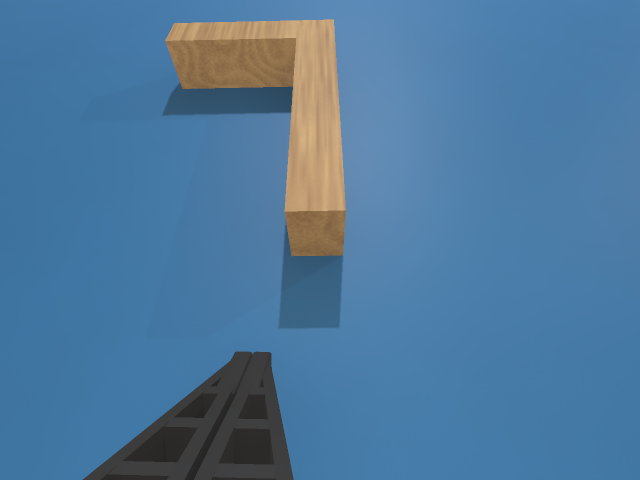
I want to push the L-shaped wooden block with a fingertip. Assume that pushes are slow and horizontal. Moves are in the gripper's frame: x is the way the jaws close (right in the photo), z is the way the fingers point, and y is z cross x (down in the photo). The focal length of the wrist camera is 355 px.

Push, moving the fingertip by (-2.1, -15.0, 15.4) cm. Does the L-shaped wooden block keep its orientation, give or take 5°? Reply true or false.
false
